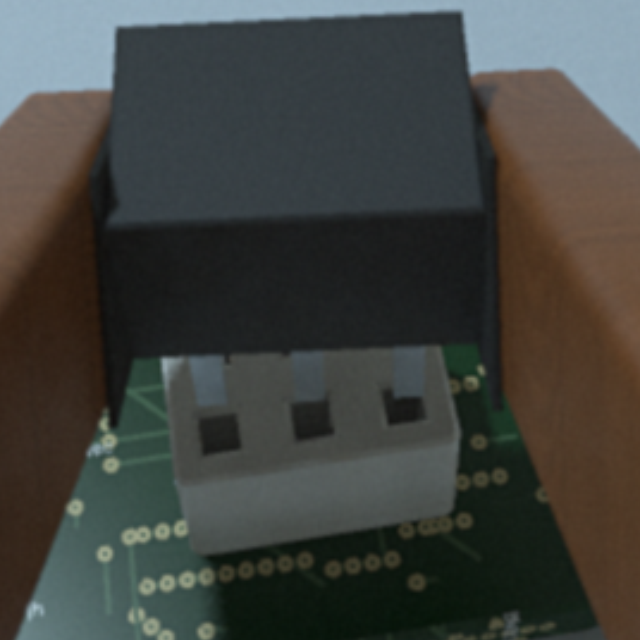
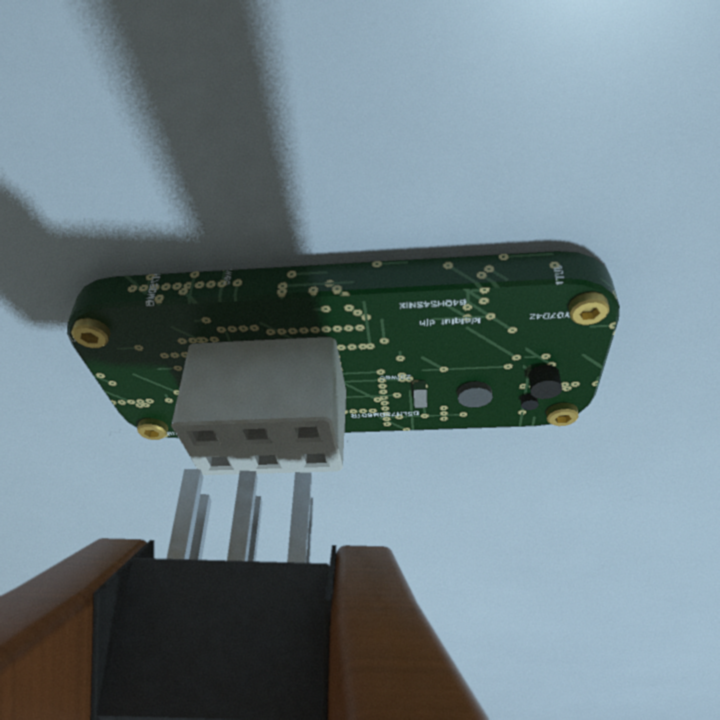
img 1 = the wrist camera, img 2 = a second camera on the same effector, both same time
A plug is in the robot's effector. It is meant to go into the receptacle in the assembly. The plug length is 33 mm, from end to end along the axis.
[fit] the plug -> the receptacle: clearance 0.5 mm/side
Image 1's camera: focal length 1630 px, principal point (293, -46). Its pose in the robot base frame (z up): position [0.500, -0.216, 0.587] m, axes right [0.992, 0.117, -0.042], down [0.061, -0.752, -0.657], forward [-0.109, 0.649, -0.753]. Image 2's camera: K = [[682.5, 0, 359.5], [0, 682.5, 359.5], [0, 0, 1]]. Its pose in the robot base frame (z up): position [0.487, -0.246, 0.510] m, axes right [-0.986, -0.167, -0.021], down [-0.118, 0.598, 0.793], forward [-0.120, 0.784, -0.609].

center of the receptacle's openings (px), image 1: (304, 374)
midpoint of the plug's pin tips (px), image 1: (308, 343)
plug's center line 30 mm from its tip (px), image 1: (293, 138)
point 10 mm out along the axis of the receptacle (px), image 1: (300, 318)
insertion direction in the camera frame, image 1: [0.04, 0.66, 0.75]
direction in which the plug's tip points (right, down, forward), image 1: [0.04, 0.66, 0.75]
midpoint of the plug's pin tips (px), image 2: (251, 487)
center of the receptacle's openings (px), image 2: (260, 449)
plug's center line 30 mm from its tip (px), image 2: (223, 706)
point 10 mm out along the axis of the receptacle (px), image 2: (253, 508)
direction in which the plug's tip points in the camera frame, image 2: [0.02, -0.79, 0.61]
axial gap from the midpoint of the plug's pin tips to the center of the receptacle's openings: 6.8 mm
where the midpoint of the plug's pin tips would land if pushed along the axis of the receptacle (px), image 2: (256, 447)
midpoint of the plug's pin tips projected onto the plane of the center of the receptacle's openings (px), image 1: (311, 380)

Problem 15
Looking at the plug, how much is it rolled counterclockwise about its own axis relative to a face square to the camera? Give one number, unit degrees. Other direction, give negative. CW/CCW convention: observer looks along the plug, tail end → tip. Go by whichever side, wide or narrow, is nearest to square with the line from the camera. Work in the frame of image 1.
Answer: -2.0

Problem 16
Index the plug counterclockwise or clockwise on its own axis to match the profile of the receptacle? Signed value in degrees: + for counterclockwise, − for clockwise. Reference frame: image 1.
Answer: 7.0

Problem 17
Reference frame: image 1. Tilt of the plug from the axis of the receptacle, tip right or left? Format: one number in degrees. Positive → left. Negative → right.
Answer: 0.0

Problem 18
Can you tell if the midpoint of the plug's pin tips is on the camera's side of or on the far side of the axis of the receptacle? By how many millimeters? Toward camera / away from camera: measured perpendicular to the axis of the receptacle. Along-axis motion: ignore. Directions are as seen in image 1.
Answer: camera's side, 0.6 mm
